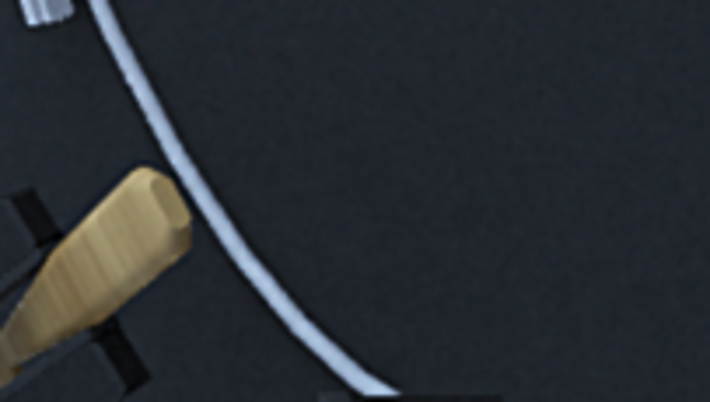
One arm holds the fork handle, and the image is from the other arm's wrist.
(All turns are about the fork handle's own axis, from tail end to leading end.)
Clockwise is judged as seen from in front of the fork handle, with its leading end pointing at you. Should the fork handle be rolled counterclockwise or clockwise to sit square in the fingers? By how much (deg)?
4° counterclockwise
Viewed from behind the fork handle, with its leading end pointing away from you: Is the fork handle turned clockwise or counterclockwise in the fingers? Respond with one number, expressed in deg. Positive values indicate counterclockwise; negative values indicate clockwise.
4
